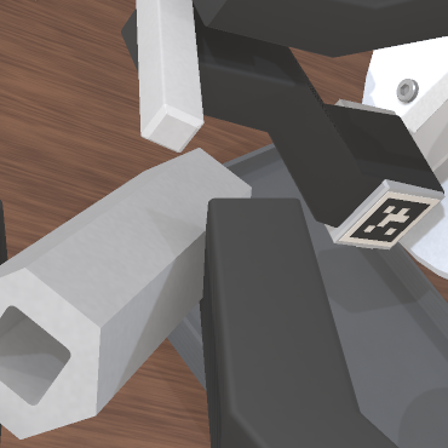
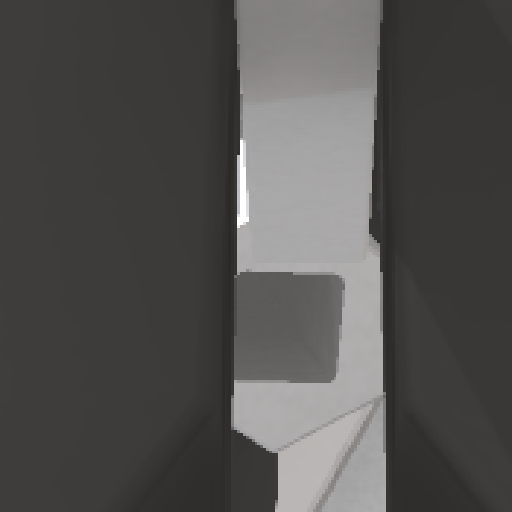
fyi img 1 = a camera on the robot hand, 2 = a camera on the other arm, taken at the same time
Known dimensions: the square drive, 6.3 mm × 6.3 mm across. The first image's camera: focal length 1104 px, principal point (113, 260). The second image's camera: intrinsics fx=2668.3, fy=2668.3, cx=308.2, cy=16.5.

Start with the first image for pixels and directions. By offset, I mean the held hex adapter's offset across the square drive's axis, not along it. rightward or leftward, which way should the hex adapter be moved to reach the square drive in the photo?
leftward
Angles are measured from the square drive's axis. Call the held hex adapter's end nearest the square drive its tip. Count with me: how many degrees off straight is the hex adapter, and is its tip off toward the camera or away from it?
30 degrees, away from the camera.
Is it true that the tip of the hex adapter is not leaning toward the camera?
Yes
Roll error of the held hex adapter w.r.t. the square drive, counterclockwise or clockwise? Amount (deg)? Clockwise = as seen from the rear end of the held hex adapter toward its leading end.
1° counterclockwise
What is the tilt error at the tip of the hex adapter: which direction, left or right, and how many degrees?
Right, 19°
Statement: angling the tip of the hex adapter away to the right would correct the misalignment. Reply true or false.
false
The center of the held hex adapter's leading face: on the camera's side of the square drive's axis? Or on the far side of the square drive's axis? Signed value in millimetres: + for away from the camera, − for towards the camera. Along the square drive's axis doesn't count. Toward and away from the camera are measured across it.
-0.1
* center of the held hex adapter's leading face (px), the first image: (195, 209)
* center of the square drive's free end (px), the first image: (172, 132)
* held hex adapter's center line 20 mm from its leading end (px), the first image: (139, 257)
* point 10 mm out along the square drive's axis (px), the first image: (175, 184)
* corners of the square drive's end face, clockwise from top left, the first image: (165, 111), (200, 126), (178, 153), (145, 138)
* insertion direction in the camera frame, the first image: [0.00, -0.72, 0.69]
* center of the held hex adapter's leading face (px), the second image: (286, 327)
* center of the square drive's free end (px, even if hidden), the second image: (308, 213)
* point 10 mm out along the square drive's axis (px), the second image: (308, 273)
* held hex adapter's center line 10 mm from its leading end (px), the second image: (255, 287)
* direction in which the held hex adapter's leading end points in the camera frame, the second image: [0.20, 0.15, -0.97]
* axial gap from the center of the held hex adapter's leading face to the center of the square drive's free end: 15.0 mm
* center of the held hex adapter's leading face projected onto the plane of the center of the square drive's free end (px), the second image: (284, 242)
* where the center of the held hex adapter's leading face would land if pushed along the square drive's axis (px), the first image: (188, 130)
